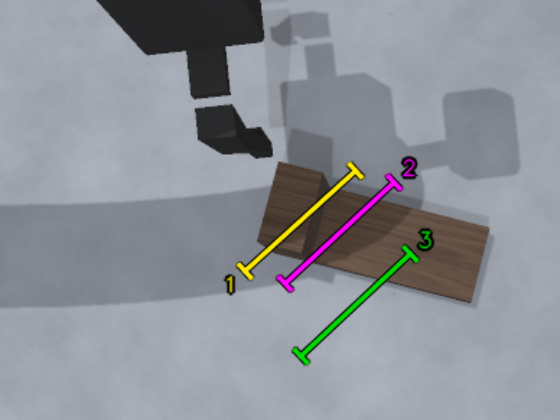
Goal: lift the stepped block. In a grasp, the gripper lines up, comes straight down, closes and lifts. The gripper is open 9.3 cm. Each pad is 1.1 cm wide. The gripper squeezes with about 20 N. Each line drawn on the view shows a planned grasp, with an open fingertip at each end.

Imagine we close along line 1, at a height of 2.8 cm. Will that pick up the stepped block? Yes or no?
Yes
